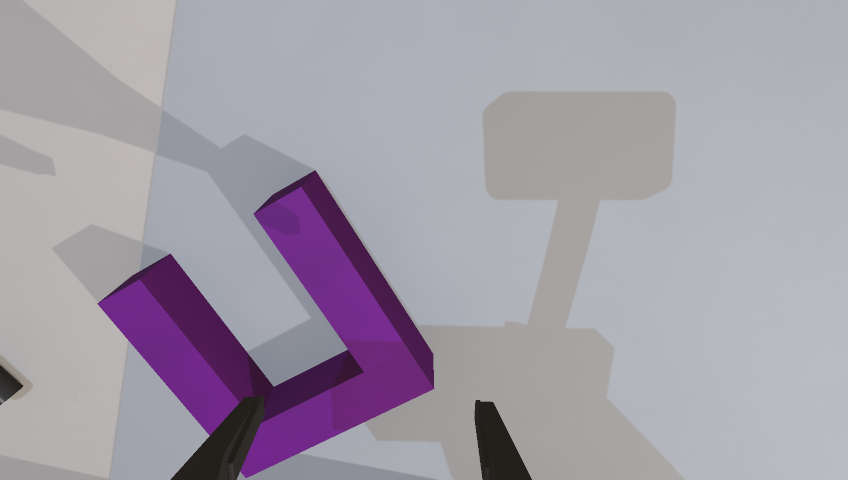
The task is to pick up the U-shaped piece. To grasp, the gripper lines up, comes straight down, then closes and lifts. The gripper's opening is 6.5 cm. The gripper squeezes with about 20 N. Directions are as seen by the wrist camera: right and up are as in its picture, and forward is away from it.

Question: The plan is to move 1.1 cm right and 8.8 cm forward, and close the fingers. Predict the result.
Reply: It's held firmly, and lifts cleanly.

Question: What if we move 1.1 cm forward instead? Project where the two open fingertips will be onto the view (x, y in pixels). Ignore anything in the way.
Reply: (273, 394) and (471, 398)

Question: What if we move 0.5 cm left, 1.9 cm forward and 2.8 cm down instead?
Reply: (265, 469) and (455, 473)
